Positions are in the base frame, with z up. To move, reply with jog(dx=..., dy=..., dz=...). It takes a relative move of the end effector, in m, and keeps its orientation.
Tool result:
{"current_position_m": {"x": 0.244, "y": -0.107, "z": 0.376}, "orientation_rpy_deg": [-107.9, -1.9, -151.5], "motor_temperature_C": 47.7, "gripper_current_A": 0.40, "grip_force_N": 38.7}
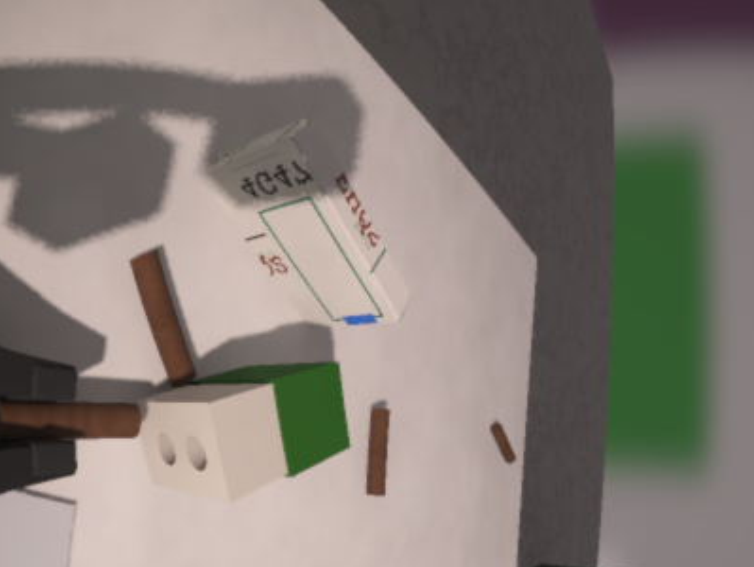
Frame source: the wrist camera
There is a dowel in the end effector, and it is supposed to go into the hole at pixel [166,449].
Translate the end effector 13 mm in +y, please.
jog(dx=0.000, dy=0.013, dz=0.000)

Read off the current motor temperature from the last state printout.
47.7 C
